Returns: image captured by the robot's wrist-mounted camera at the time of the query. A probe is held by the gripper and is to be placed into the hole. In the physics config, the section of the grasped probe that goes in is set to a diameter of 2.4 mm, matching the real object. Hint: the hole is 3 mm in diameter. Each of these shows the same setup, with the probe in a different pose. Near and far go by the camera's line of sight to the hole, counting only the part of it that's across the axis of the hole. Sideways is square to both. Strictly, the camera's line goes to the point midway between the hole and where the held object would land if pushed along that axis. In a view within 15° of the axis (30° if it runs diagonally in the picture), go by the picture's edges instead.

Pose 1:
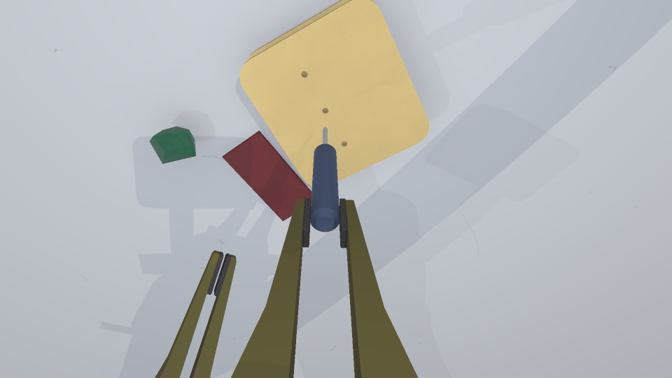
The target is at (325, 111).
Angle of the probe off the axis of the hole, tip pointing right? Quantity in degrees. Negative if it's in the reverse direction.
0

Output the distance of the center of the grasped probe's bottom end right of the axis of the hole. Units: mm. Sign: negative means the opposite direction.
0.0

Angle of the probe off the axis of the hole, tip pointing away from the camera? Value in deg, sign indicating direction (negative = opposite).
0
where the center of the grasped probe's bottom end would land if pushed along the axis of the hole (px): (325, 111)

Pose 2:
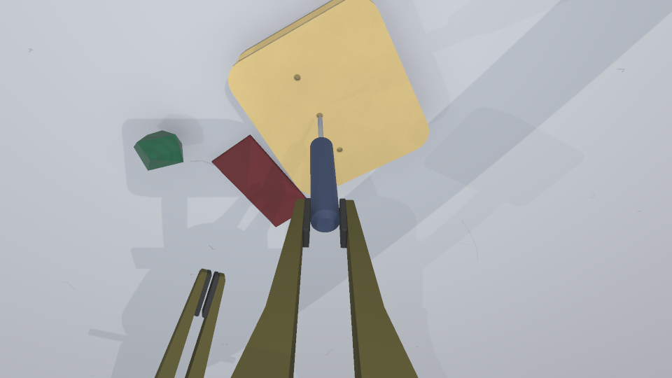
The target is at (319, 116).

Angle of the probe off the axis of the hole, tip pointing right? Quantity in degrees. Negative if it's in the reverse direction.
-1

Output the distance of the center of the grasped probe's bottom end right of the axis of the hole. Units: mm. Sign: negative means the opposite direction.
+0.1

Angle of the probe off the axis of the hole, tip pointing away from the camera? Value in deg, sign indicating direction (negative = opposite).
-3
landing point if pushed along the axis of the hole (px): (319, 108)

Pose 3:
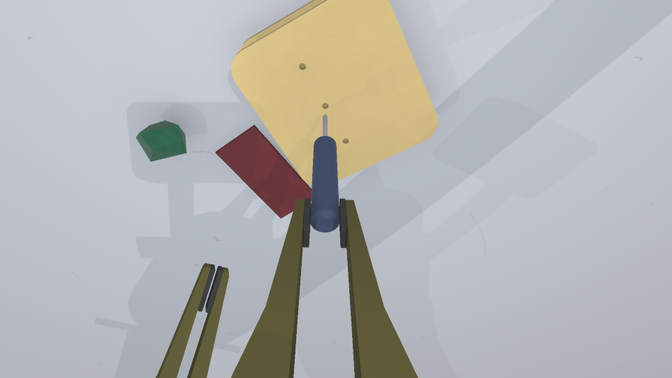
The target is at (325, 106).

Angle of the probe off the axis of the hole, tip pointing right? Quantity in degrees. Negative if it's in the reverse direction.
0

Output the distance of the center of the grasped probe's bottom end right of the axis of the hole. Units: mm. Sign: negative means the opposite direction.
-0.1

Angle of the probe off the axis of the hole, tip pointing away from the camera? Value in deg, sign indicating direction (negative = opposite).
-2
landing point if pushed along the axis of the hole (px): (325, 108)

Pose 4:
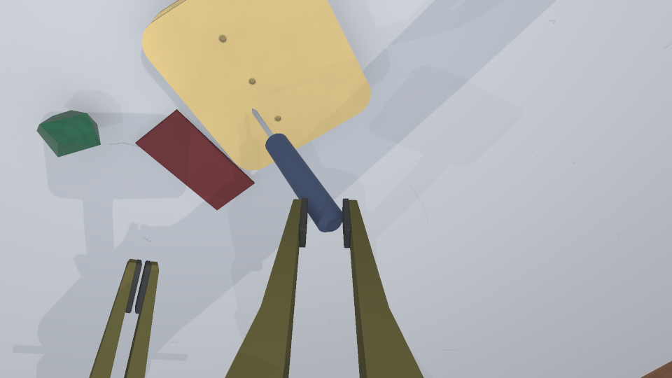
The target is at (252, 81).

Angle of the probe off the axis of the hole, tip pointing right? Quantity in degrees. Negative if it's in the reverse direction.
-17

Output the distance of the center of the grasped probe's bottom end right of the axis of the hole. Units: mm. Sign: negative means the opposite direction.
-0.6

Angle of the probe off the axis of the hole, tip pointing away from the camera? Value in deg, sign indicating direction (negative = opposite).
-6
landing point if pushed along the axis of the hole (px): (251, 99)

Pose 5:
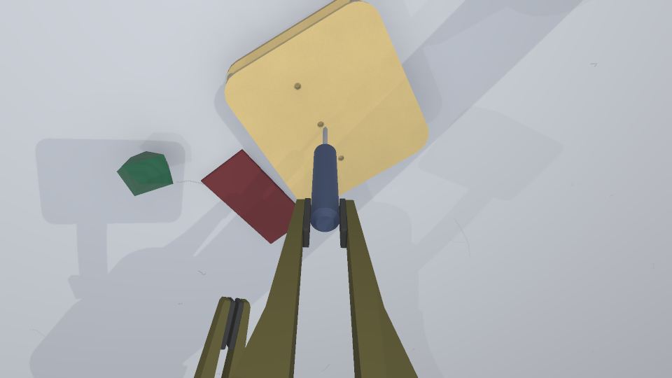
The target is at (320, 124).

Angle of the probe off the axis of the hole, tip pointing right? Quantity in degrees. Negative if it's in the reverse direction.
+9

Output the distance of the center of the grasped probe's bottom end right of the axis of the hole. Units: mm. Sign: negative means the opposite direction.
+1.7

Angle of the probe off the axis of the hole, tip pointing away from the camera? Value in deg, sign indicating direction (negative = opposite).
+4
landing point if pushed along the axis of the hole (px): (324, 125)
